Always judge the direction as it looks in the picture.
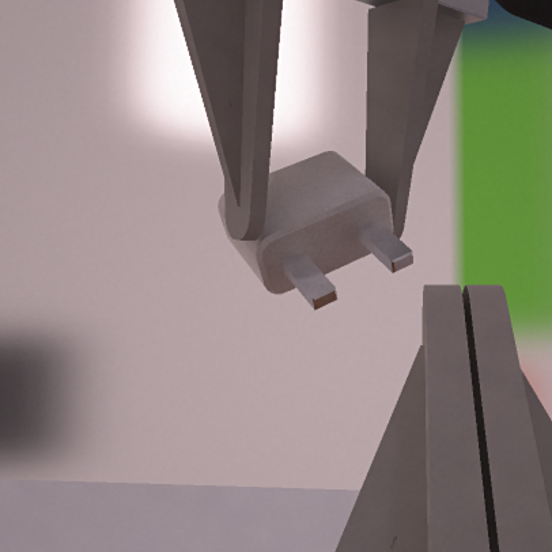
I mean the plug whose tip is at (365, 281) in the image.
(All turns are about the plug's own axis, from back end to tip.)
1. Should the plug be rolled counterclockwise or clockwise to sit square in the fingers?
Clockwise

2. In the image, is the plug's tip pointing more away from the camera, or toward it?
Toward
